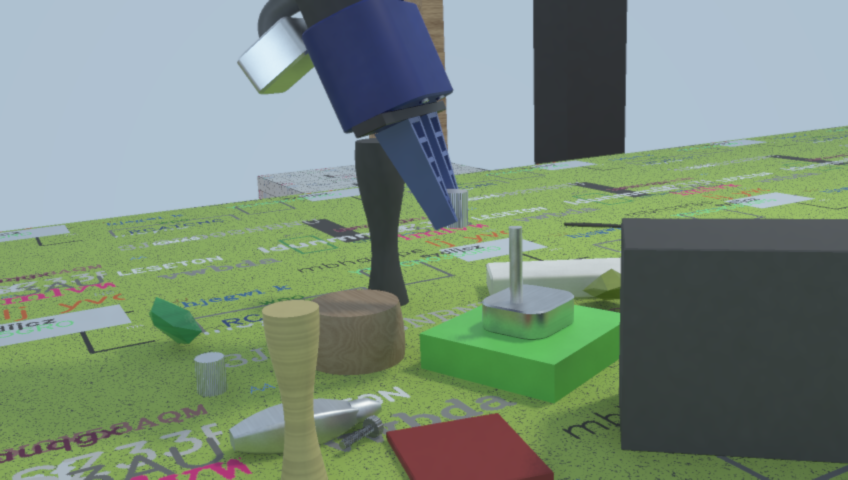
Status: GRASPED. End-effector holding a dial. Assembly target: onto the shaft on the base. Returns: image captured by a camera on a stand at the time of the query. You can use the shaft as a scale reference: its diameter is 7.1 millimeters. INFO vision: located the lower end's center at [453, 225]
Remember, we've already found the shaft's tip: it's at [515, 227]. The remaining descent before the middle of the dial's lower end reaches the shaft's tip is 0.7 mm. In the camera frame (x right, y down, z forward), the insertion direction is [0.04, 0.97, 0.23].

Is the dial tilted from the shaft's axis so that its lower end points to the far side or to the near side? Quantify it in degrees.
near side, 1°
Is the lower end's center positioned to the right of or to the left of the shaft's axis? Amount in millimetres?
left, 33 mm
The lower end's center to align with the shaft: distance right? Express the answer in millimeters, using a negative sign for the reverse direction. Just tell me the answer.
33
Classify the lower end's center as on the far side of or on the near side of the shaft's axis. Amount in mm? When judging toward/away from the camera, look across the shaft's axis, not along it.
Hard to tell from this view: somewhere between 2 mm to the far side and 13 mm to the far side. I'd look again from closer, or from another side.
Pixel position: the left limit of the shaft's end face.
[508, 227]
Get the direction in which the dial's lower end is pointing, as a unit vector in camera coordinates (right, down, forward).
[0.00, 0.98, 0.22]
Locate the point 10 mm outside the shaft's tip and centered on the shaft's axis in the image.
[515, 208]
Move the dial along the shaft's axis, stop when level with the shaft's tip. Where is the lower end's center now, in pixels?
[453, 226]
